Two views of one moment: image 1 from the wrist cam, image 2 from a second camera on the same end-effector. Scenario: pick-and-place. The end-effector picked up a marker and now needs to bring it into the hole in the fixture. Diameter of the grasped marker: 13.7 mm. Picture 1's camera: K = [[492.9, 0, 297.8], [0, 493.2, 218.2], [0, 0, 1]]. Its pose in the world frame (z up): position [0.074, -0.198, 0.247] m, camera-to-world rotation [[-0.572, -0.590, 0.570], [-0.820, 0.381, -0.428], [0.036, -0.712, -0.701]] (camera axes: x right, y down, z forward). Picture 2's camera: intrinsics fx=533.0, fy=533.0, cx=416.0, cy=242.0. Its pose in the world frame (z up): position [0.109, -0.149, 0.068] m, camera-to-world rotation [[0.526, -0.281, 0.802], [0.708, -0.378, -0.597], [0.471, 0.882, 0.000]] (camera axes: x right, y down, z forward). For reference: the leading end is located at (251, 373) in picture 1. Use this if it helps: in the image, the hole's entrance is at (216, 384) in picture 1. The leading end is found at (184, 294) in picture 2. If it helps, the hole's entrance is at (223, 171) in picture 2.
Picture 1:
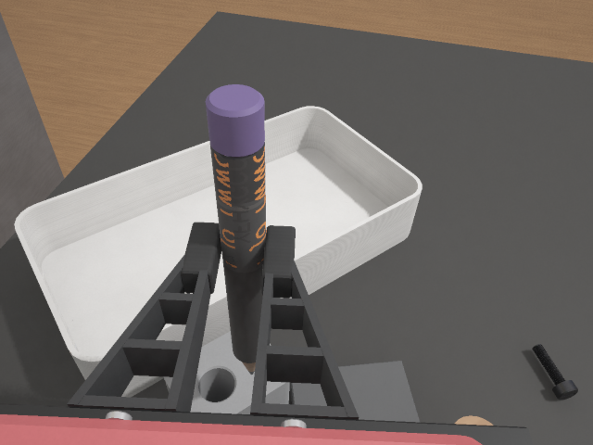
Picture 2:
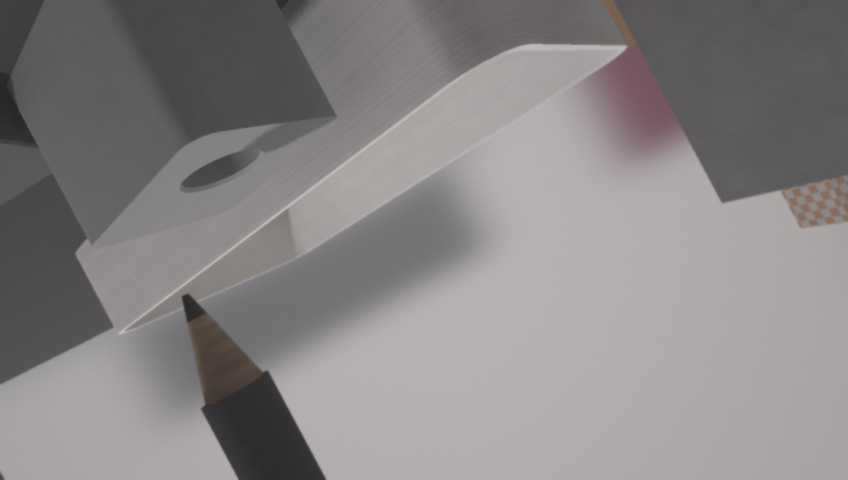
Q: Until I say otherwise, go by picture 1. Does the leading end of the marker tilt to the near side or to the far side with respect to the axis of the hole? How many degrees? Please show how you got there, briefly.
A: If it were straight, the marker would be seen about 28° from end-on
It's seen about 28° from end-on
Its rear end leans 28 - 28 = 0°
Final answer: 0°
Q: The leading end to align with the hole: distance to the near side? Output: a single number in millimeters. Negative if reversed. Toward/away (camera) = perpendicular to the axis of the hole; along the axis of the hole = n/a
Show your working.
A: Picture 1: leading end at (251, 373), hole at (216, 384)
Picture 2: leading end at (184, 294), hole at (223, 171)
Let g be the gap along the axis, d the offset away from picture 1's camera, and s the offset to the right in picture 1
s ≈ 15.5 mm
In picture 1 it looks 1.0 mm out along the axis: 0.46 g + 0.88 d - 0.06 s = 1.0
In picture 2 it looks 17.9 mm out along the axis: 0.96 g + 0.24 d + 0.12 s = 17.9
Solving: g = 18.6 mm, d = -7.5 mm
Final answer: -7.5
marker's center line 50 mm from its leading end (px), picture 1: (247, 302)
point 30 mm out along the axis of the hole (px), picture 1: (210, 348)
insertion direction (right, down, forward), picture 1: [-0.04, 0.71, 0.70]
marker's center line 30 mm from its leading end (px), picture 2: (258, 432)
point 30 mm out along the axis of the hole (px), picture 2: (294, 304)
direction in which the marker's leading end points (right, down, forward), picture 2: [-0.47, -0.88, 0.00]
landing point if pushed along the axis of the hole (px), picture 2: (139, 209)
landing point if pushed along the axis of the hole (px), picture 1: (253, 393)
